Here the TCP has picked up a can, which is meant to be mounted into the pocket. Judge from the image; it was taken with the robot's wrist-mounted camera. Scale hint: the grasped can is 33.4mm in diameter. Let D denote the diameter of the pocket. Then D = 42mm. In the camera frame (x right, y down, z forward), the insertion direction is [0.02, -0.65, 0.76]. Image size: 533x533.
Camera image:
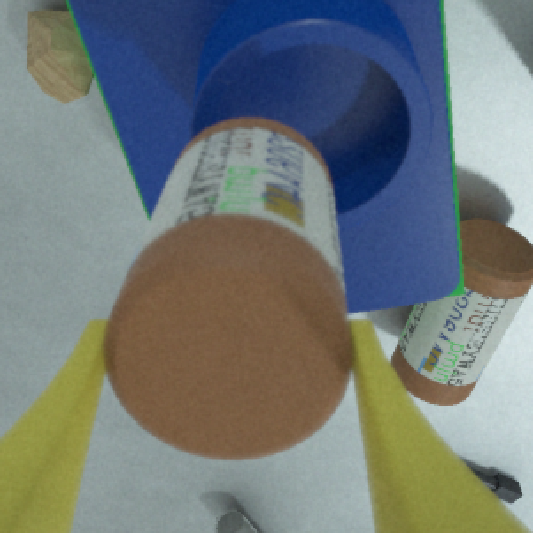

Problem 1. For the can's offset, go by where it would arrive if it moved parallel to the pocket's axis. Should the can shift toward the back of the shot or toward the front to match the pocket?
Toward the front
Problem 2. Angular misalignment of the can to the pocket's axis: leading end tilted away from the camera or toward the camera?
Away
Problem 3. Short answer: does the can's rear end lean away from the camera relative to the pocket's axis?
No
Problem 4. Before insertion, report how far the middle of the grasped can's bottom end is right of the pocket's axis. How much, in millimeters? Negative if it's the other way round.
-13.0
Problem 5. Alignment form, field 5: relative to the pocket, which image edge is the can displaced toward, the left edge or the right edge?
Left edge
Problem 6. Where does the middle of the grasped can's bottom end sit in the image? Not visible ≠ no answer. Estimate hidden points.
(250, 194)
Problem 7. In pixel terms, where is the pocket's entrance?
(310, 138)
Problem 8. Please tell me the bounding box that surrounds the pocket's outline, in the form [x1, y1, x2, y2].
[212, 44, 411, 219]
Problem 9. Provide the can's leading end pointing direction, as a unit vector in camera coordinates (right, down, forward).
[0.07, -0.45, 0.89]
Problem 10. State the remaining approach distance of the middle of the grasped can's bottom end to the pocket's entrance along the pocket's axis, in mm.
11.5 mm
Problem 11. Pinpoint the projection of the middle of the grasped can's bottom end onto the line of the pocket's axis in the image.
(313, 168)
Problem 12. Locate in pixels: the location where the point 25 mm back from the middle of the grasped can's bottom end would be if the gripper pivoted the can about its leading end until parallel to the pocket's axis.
(249, 271)
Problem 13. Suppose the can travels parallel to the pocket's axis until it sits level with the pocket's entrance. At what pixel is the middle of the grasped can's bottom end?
(251, 165)
